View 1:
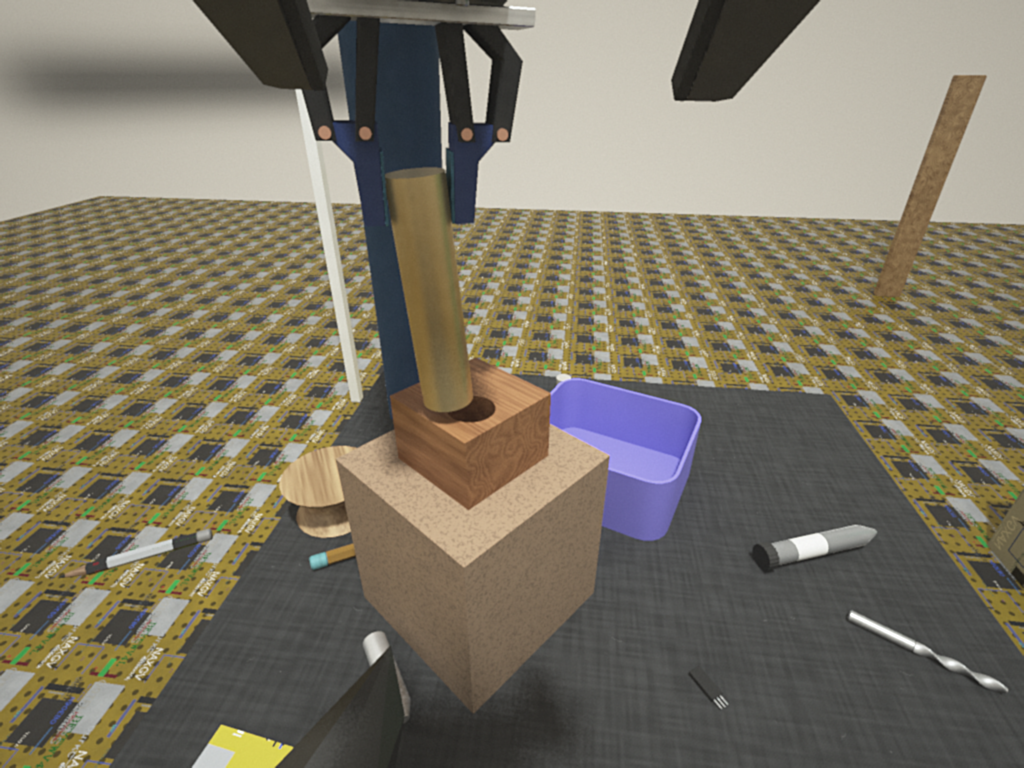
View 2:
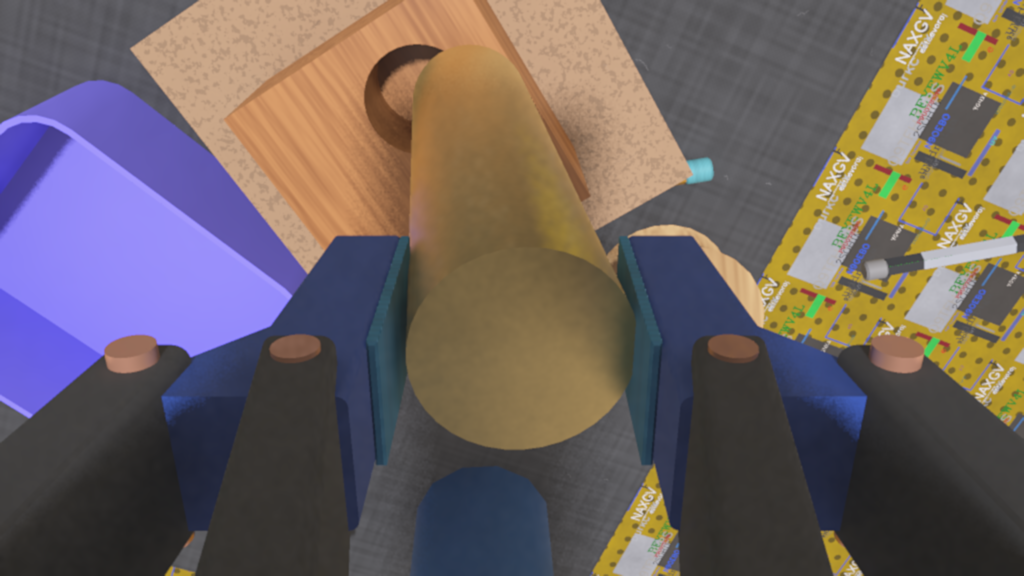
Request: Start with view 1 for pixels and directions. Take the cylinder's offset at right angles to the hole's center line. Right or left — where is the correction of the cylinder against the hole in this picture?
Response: Right

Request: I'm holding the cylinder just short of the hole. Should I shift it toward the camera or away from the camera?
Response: I should shift it away from the camera.

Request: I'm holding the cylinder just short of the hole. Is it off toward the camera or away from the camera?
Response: It's off toward the camera.

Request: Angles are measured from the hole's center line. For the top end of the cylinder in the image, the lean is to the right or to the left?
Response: left

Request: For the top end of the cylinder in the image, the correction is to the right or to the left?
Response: right
